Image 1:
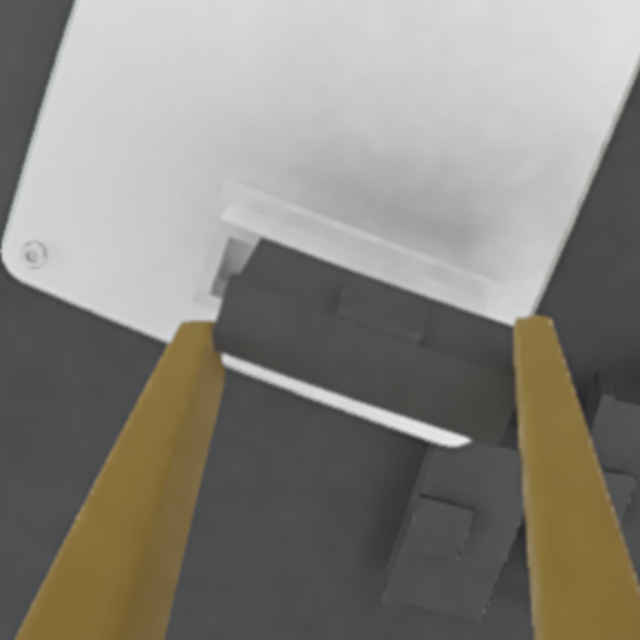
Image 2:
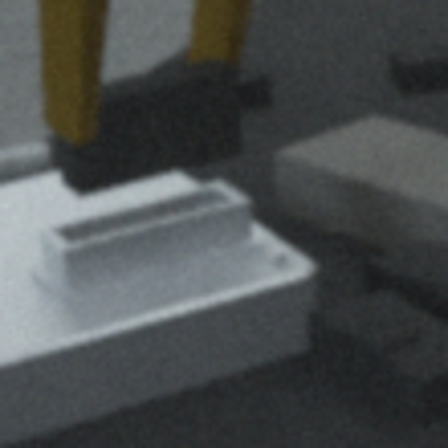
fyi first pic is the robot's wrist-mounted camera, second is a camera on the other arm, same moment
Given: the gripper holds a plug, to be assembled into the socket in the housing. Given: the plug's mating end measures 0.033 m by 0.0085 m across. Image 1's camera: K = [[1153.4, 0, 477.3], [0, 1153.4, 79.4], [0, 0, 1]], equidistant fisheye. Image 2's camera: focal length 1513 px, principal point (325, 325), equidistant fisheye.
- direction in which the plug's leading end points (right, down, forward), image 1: [-0.01, -0.17, 0.99]
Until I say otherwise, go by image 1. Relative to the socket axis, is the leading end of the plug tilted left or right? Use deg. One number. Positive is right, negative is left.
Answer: 0
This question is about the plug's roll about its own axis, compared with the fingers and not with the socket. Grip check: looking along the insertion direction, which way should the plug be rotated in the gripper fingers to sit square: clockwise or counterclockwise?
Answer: Counterclockwise
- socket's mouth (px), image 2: (144, 214)
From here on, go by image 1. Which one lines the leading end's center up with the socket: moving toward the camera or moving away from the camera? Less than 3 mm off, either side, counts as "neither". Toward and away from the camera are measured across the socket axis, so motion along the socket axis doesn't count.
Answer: away
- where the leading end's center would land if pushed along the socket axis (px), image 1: (380, 294)
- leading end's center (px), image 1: (376, 311)
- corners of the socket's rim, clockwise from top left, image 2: (51, 228), (215, 186), (236, 199), (68, 244)
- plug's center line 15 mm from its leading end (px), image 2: (145, 92)
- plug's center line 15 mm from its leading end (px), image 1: (366, 359)
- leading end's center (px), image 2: (152, 170)
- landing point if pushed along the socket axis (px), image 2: (155, 201)
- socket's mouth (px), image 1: (337, 311)
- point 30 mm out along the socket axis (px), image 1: (310, 410)
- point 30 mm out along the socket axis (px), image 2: (127, 55)
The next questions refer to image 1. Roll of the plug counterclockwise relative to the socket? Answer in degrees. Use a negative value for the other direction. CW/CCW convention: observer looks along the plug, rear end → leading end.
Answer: +1
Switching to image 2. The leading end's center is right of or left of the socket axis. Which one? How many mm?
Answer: right, 2.4 mm
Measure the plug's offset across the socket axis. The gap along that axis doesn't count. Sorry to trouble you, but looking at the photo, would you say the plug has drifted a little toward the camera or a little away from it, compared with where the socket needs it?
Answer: away
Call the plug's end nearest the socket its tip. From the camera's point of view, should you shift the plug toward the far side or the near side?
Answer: The near side
